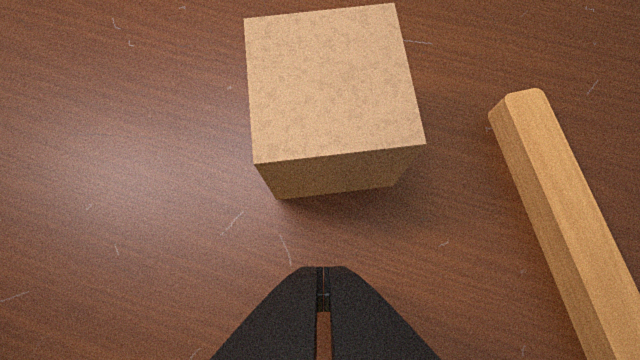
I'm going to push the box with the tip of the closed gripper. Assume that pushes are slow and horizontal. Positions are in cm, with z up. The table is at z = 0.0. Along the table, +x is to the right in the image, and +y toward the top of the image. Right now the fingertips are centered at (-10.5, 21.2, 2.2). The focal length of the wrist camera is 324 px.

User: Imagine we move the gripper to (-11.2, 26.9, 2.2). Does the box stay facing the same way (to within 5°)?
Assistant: No.

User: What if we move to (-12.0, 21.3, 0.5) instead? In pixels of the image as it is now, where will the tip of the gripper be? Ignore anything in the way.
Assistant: (295, 272)

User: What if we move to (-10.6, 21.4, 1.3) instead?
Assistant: (321, 269)

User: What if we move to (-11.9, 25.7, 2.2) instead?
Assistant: (294, 178)
